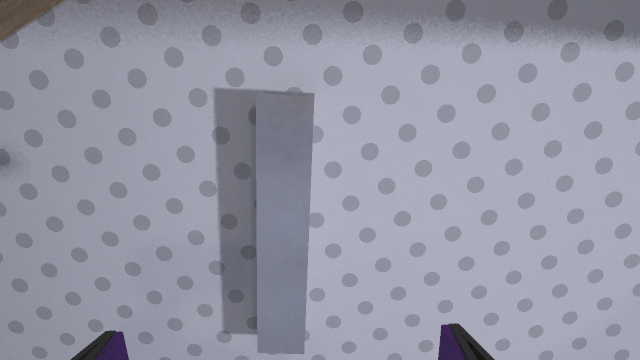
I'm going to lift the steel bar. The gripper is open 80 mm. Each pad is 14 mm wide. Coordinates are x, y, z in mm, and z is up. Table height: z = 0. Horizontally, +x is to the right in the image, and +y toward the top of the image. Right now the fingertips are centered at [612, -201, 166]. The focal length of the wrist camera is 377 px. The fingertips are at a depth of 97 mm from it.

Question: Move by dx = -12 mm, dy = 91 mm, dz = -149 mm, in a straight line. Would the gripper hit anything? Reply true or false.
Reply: false

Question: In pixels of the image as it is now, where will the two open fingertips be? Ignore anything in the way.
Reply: [207, 25] and [350, 22]

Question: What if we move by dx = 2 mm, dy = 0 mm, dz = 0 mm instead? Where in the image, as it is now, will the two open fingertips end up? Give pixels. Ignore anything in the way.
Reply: [136, 353] and [446, 346]

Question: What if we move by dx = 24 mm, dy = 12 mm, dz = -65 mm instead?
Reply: [256, 212] and [450, 208]
